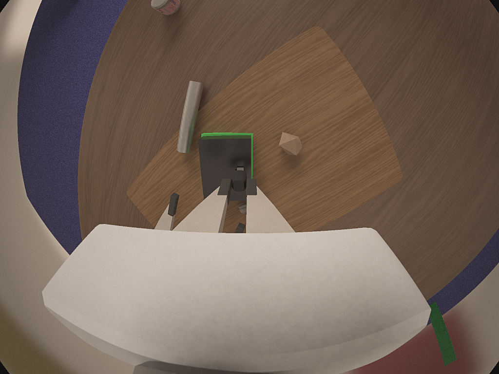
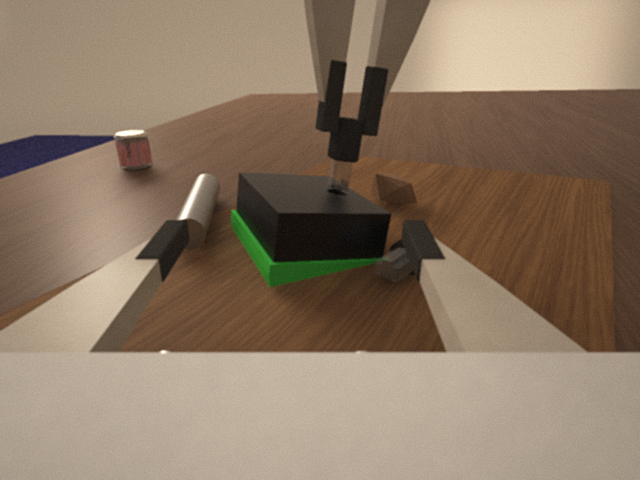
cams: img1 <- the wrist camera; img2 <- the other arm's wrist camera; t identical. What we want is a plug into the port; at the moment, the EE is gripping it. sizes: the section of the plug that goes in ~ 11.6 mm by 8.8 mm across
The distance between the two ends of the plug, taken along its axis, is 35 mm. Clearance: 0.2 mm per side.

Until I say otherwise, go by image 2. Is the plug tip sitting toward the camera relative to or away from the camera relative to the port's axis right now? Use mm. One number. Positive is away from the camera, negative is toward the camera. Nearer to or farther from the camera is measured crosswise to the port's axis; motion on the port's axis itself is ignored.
0.0
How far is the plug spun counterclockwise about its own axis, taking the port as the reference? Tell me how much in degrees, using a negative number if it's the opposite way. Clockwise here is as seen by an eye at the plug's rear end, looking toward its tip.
0
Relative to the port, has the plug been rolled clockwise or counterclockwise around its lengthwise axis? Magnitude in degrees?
0°
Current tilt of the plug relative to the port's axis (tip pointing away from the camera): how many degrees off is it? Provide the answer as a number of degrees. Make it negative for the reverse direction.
0
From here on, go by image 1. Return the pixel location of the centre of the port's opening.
[240, 171]
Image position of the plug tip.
[240, 172]
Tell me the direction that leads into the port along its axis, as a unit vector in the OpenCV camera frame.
[0.00, -0.42, 0.91]
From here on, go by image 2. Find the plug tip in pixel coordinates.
[338, 187]
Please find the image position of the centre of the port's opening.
[337, 192]
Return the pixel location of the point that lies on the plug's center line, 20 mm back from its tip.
[343, 149]
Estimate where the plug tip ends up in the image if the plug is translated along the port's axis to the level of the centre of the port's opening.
[337, 192]
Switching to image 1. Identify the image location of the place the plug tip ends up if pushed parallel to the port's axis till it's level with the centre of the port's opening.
[240, 171]
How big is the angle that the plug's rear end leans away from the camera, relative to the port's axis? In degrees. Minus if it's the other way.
0
